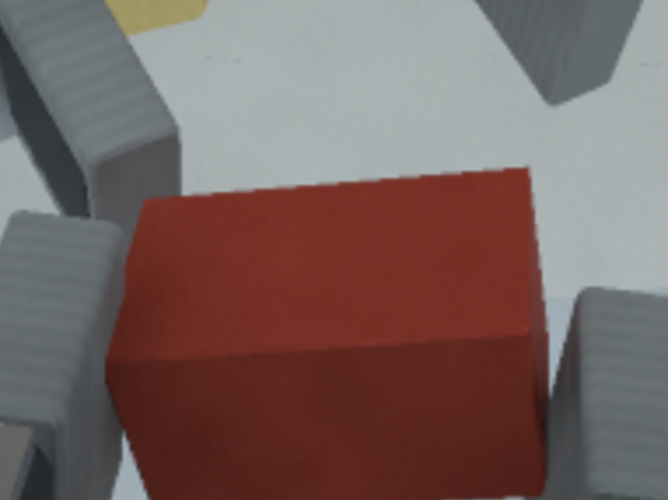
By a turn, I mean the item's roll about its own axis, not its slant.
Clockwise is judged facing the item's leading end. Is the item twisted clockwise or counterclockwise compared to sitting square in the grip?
Clockwise
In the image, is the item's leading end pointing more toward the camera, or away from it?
Away
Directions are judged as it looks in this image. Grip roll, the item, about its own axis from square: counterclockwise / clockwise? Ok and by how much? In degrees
Counterclockwise, 15°
